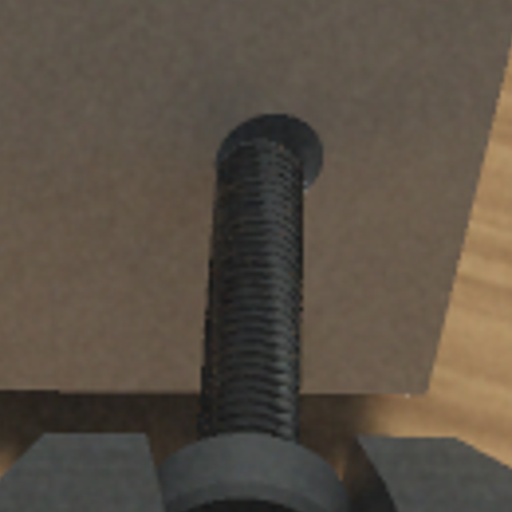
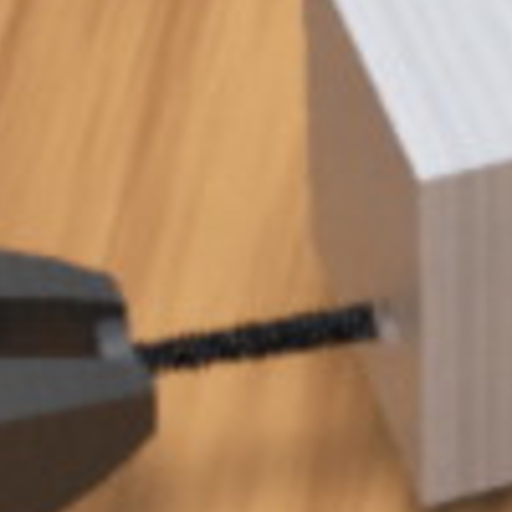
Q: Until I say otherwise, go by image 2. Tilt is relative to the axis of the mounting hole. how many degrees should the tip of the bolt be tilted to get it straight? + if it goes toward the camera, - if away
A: -5°
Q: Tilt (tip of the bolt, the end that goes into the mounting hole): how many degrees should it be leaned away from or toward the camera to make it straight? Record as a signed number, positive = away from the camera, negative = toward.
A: 5°
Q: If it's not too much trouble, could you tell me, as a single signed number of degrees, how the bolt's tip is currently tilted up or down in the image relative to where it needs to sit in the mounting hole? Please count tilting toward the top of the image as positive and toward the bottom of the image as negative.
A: -4°
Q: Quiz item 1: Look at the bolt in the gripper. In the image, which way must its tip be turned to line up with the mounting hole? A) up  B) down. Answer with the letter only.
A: A
